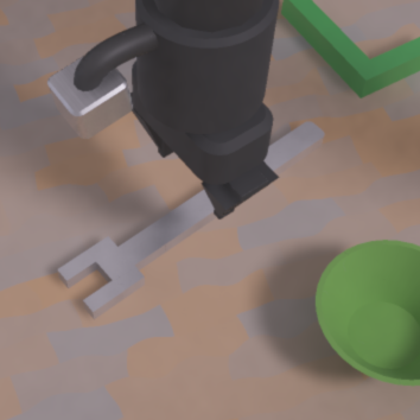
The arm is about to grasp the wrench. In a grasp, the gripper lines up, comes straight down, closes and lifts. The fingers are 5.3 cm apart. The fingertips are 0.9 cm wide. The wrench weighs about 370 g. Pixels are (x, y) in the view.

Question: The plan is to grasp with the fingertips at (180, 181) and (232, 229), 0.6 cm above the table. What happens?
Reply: It's held firmly, and lifts cleanly.
